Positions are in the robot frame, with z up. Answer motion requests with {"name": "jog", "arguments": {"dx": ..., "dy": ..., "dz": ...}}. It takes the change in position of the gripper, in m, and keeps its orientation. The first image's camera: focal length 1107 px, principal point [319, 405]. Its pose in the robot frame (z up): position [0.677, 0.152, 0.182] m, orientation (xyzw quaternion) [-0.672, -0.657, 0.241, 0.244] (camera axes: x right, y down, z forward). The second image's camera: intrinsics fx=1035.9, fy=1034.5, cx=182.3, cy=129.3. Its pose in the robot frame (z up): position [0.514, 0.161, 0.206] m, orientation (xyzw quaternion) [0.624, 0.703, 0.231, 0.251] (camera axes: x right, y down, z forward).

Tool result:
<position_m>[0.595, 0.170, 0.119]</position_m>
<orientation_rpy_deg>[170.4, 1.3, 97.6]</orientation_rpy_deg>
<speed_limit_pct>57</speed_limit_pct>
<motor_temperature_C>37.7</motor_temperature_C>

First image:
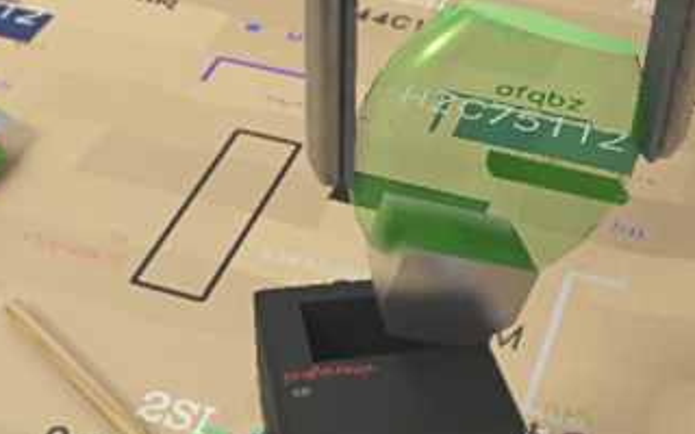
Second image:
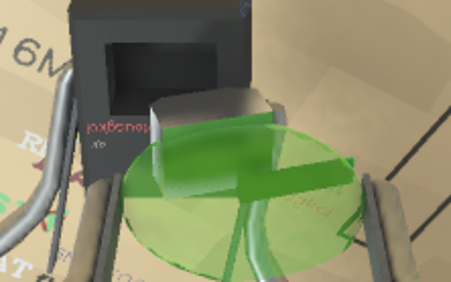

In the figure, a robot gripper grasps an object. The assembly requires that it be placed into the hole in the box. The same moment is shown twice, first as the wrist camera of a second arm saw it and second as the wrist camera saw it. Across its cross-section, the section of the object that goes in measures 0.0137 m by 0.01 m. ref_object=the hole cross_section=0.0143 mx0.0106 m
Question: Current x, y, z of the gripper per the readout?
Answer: [0.595, 0.170, 0.119]
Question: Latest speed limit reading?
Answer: 57%
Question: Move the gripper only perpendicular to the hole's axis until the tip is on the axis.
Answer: {"name": "jog", "arguments": {"dx": -0.003, "dy": -0.005, "dz": -0.001}}
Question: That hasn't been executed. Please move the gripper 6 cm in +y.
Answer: {"name": "jog", "arguments": {"dx": 0.000, "dy": 0.060, "dz": 0.000}}
